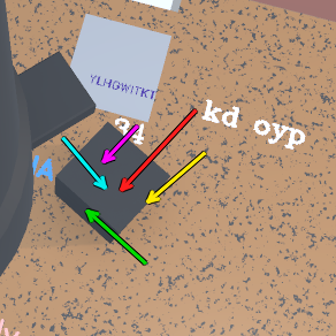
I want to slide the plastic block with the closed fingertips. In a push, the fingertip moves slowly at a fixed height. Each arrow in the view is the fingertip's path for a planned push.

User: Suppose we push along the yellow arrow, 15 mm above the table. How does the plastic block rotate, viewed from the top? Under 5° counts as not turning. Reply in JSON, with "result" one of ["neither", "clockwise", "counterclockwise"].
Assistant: {"result": "clockwise"}
